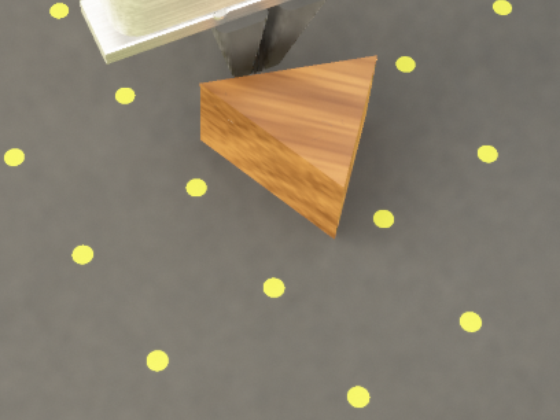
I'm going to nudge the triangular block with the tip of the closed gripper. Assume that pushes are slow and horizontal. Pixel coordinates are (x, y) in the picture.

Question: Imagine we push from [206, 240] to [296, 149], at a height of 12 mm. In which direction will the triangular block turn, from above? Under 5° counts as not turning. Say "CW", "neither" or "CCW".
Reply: neither
